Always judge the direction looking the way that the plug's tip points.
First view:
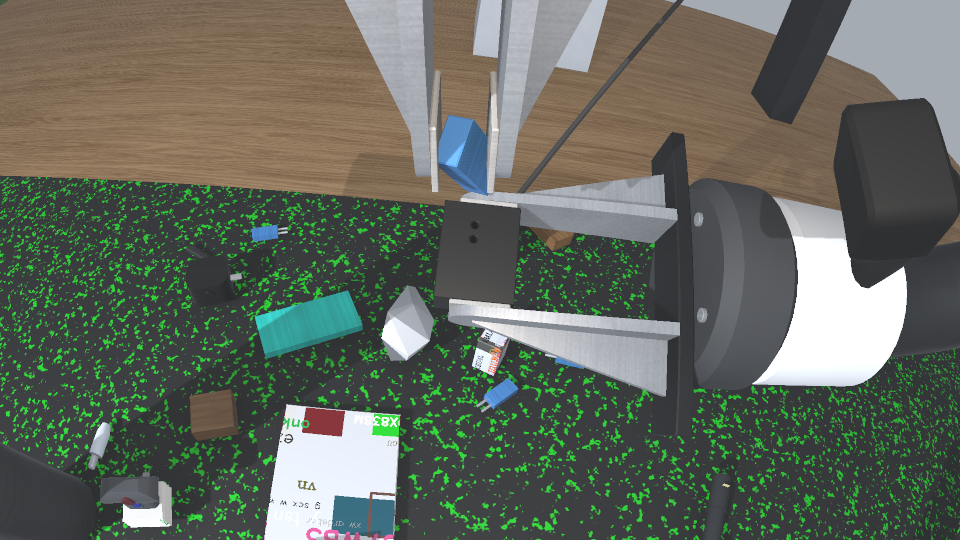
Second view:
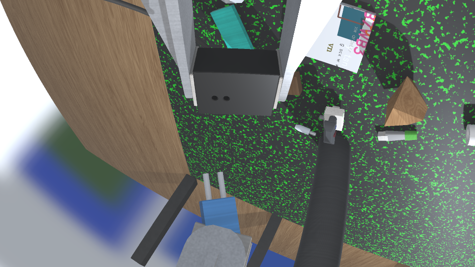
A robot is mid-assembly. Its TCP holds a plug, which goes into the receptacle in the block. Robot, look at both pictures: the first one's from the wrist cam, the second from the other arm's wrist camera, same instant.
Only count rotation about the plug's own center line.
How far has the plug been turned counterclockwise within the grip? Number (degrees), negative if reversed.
-18
